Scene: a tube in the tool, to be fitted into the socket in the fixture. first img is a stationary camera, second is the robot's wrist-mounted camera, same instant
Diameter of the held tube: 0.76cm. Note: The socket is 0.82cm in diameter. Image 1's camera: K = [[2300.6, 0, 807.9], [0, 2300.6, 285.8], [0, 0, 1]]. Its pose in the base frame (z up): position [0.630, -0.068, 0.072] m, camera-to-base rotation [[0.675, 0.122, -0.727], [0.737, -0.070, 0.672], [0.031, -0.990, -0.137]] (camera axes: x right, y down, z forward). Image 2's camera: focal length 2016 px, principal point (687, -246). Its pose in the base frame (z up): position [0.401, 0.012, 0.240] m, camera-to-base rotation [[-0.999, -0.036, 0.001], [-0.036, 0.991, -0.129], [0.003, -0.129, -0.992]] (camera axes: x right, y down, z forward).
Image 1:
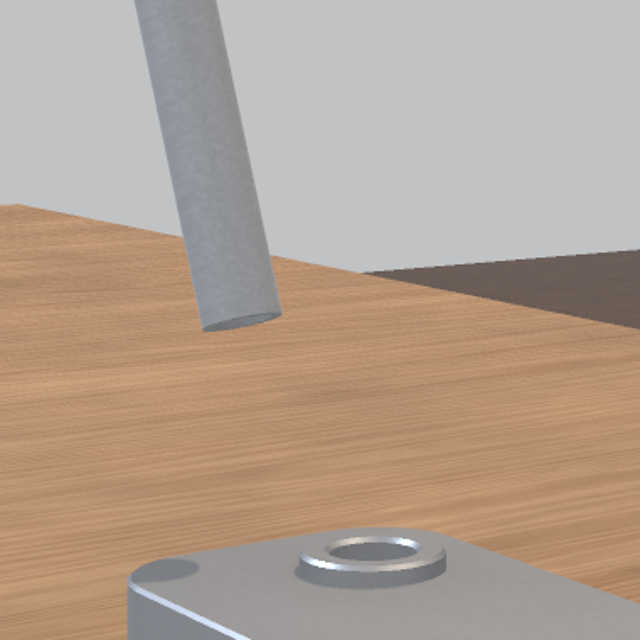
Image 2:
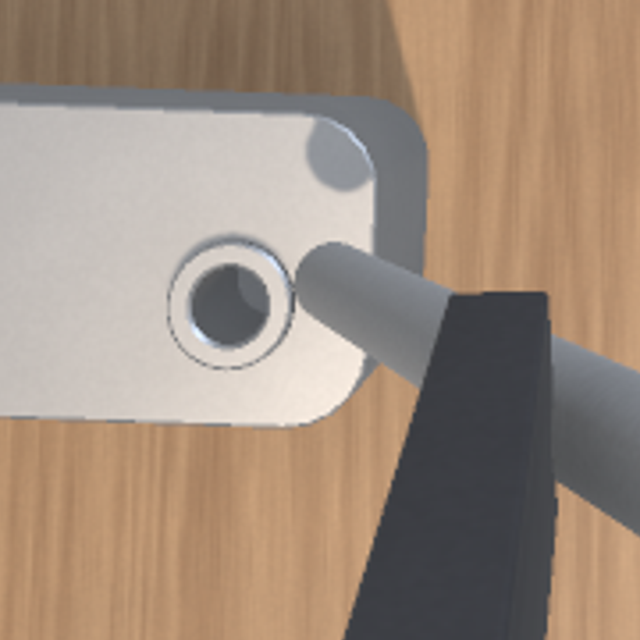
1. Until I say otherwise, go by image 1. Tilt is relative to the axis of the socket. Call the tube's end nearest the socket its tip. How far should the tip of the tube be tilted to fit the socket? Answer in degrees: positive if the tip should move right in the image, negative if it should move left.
-12°
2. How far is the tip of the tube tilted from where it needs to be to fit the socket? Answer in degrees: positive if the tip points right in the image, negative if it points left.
+12°
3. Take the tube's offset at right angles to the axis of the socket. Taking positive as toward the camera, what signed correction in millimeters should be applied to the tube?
+9.5 mm
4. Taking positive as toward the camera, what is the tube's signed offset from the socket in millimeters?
-9.5 mm
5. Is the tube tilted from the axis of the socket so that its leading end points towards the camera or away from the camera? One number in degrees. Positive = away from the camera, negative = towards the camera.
-17
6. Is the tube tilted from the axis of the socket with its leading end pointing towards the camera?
yes
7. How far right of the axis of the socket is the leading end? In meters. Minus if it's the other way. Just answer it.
-0.0121
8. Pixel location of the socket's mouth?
(373, 548)
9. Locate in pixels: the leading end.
(242, 322)
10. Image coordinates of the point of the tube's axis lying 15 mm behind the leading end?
(210, 170)
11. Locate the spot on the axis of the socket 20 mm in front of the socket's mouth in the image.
(374, 338)
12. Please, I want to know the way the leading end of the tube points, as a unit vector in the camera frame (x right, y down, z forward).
[0.23, 0.97, -0.10]
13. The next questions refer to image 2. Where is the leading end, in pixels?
(332, 281)
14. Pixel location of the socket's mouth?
(228, 306)
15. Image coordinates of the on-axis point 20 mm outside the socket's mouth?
(182, 335)
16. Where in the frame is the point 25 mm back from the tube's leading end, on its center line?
(385, 310)
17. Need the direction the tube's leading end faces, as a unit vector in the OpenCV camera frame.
[-0.35, 0.14, 0.93]
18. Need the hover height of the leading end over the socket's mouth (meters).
0.0200
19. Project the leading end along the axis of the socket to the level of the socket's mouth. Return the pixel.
(364, 257)
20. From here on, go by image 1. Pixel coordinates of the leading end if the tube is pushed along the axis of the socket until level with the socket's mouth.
(243, 526)
